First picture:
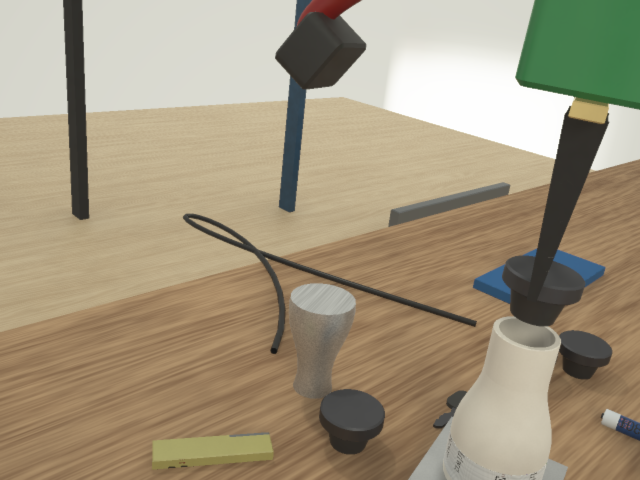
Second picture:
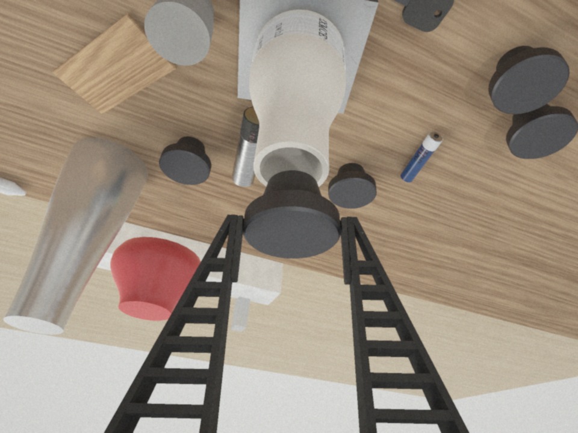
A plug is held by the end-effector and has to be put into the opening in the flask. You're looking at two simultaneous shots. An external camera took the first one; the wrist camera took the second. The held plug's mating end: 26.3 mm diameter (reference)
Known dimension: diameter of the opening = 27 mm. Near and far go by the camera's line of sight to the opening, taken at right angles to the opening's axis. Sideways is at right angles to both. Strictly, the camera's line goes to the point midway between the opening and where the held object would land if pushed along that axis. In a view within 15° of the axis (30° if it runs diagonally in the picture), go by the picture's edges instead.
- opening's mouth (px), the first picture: [527, 332]
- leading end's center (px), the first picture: [531, 315]
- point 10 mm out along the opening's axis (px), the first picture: [531, 314]
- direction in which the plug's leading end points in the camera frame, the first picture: [-0.15, 0.92, 0.35]
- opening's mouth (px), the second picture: [291, 170]
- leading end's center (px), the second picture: [292, 187]
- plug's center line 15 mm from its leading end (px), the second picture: [292, 217]
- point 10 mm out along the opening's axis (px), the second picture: [289, 188]
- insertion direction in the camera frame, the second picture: [0.06, -0.81, 0.59]
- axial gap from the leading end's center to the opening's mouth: 0.0090 m
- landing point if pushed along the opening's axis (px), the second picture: [293, 171]
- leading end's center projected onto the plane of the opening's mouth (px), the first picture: [527, 331]

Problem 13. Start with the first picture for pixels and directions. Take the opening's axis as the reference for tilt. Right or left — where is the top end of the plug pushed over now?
It is pushed over to the right.

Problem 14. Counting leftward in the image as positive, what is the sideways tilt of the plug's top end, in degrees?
-2°

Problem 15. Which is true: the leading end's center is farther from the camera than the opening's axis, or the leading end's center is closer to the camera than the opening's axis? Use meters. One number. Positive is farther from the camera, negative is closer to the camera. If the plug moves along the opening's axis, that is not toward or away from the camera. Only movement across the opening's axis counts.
+0.0011

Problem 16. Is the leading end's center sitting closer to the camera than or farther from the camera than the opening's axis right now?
farther

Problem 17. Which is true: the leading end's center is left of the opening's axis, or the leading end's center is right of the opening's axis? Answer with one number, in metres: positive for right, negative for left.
+0.0002

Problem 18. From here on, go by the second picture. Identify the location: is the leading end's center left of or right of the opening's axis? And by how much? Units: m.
0.0011 m right

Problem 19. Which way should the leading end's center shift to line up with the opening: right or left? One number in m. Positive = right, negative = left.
-0.0011
